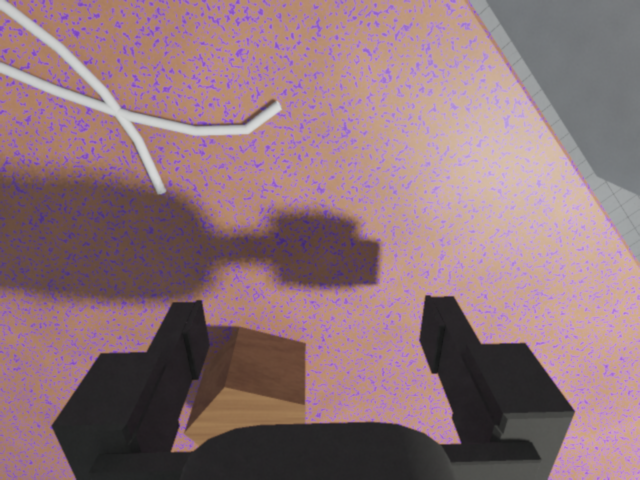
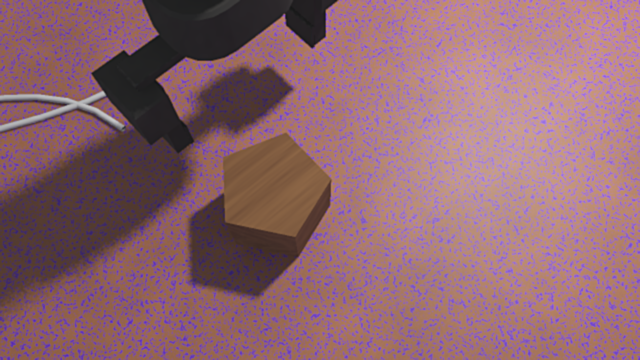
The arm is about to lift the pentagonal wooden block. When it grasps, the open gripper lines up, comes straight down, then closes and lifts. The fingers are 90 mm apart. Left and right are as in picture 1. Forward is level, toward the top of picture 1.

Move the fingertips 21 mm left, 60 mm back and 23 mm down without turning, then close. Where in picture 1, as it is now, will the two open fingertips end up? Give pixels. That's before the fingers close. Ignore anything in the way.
(191, 385) and (358, 381)

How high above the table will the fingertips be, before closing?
14 mm

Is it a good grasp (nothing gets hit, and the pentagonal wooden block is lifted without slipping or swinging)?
Yes.

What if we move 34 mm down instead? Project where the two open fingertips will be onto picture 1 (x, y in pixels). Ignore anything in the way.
(222, 279) and (404, 275)
